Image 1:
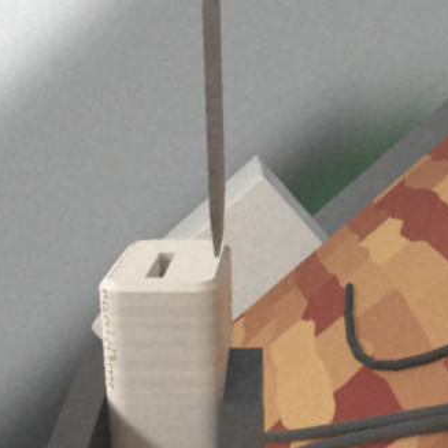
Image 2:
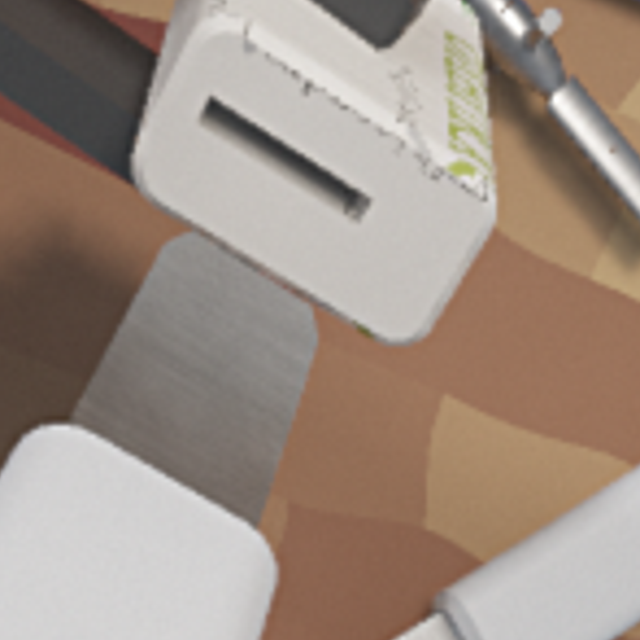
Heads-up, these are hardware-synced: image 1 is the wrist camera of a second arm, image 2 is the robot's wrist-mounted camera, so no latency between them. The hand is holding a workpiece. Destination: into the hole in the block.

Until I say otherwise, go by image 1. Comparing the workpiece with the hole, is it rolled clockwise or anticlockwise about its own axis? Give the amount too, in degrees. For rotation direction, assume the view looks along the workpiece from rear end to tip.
Anticlockwise, 1°
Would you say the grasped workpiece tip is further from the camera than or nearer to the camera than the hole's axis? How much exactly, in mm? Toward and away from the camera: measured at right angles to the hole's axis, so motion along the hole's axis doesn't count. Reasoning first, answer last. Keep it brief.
Image 1: tip at (219,244), hole at (161,264)
Image 2: tip at (250,272), hole at (286,161)
Let g be the gap along the axis, d the offset away from image 1's camera, and s the offset to the right in image 1
s ≈ 10.3 mm
In image 1 it looks 3.2 mm out along the axis: 0.97 g + 0.25 d - 0.01 s = 3.2
In image 2 it looks -2.2 mm across the axis (right is positive): 0.97 d - 0.25 s = -2.2
Solving: g = 3.3 mm, d = 0.4 mm
Answer: Further, 0.4 mm
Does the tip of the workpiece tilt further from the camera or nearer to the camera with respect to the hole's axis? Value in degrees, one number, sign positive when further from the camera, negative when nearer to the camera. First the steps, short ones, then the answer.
If it were straight, the workpiece would be seen about 77° from end-on
It's seen about 71° from end-on
Its rear end leans 77 - 71 = 6° nearer to the camera, so its tip points further from the camera
Answer: 6
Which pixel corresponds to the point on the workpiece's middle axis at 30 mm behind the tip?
(213,68)
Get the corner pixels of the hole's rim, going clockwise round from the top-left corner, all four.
(159,252), (176,252), (162,278), (144,278)
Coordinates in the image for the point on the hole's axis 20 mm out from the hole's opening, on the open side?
(155,149)
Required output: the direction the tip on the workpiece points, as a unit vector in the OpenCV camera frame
[0.00, 0.91, 0.41]
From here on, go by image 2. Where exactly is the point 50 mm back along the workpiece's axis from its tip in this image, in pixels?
(161,483)
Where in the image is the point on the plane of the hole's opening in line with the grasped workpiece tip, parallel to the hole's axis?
(252,259)
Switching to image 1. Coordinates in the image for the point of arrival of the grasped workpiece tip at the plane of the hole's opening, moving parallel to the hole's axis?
(219,262)
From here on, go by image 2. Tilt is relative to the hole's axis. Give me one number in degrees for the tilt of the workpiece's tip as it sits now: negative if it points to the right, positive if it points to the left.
-5°
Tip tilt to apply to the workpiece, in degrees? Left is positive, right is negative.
+5°
